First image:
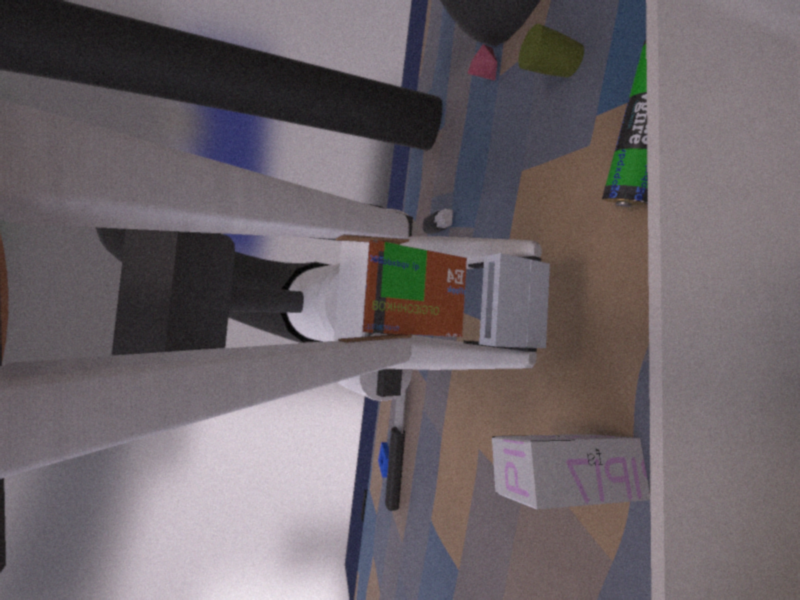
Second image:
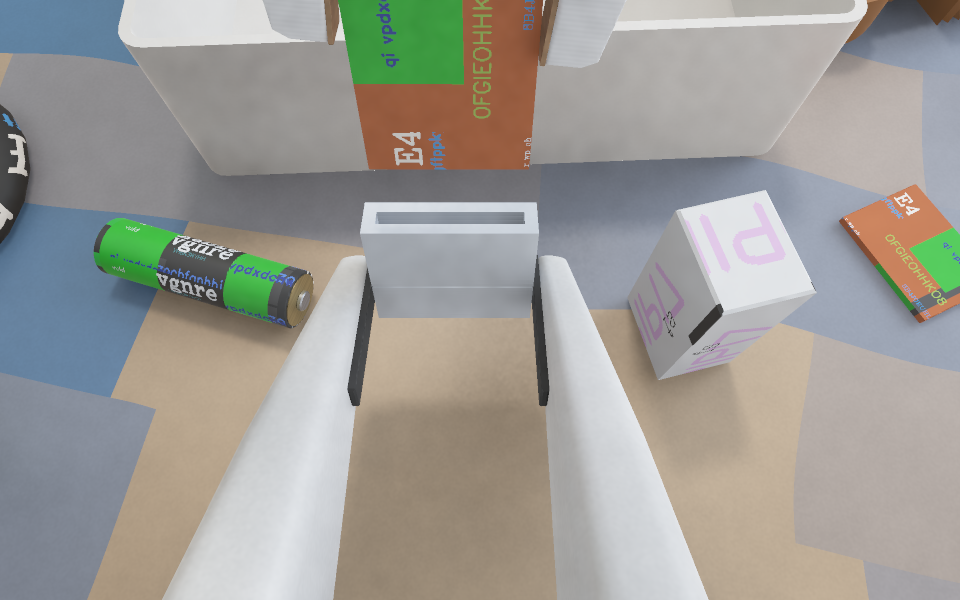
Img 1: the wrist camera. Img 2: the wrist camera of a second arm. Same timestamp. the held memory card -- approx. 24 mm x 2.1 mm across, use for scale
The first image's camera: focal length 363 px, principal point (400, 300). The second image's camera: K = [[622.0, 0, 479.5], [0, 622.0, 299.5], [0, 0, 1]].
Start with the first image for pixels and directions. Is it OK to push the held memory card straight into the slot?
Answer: Yes. It's lined up and straight, so push it straight in.

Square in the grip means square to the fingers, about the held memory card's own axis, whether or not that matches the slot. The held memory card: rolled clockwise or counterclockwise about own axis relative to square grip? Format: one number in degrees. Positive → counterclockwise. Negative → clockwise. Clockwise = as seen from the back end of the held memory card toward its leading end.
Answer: 0
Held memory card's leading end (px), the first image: (462, 297)
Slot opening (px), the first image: (489, 299)
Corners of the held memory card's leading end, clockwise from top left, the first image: (462, 258), (467, 257), (462, 337), (458, 336)
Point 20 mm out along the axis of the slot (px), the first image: (439, 293)
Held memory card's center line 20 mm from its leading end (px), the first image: (406, 290)
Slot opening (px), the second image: (450, 217)
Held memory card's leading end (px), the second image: (449, 165)
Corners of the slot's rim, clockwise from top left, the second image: (376, 211), (524, 211), (524, 223), (374, 223)
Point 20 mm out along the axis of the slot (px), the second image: (444, 116)
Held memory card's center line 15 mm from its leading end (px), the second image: (444, 77)
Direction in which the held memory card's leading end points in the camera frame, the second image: [0.00, 0.60, 0.80]
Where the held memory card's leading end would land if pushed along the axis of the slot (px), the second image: (451, 217)
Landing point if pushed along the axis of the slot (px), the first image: (489, 300)
